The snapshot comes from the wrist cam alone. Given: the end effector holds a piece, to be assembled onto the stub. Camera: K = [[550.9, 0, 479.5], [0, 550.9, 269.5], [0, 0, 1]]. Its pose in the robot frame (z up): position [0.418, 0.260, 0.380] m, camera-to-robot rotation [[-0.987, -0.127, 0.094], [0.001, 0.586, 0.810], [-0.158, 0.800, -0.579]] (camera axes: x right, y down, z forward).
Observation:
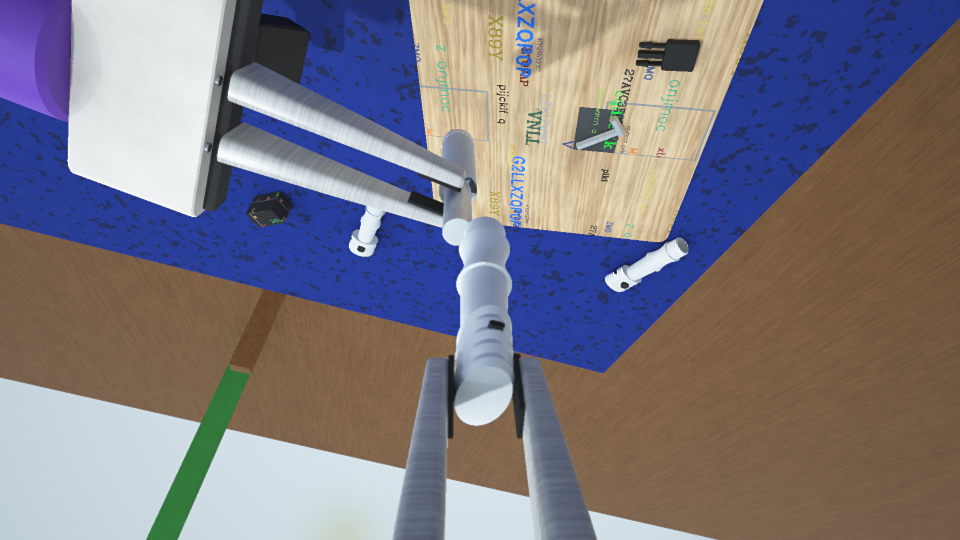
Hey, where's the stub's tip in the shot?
(457, 232)

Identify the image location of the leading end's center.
(484, 234)

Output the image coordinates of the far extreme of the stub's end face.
(458, 245)

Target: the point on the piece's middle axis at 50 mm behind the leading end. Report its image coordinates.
(484, 304)

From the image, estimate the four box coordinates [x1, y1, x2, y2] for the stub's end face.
[442, 218, 472, 245]

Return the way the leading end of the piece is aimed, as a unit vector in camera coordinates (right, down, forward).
[0.01, -0.58, 0.81]

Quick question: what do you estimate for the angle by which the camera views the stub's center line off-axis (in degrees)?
27.8°

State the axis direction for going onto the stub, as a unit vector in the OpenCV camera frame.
[-0.03, -0.53, 0.85]

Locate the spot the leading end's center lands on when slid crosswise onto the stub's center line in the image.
(457, 243)

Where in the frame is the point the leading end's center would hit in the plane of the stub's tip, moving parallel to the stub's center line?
(483, 223)

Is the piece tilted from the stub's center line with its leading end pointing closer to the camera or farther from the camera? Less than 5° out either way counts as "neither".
neither

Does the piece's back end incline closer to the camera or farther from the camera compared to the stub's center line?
farther

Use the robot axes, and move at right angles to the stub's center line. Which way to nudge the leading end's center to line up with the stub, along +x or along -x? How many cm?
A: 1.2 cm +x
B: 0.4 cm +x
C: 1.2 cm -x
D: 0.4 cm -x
A

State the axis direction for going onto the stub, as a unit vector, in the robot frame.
[0.18, 0.38, -0.91]

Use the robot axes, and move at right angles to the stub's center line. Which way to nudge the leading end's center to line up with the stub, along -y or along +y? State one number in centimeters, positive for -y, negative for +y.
-0.4

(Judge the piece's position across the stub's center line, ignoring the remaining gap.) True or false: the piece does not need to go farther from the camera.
False

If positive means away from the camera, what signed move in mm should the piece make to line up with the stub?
+4 mm

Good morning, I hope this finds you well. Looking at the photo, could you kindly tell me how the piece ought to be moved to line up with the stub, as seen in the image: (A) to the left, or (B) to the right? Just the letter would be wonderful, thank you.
A

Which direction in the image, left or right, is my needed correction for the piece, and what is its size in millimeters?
Left, 12 mm

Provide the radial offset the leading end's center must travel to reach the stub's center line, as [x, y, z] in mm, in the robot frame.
[11.8, 4.0, 4.0]

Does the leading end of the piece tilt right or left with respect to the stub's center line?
right

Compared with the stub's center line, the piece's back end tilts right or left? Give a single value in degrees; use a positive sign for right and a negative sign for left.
-2.6
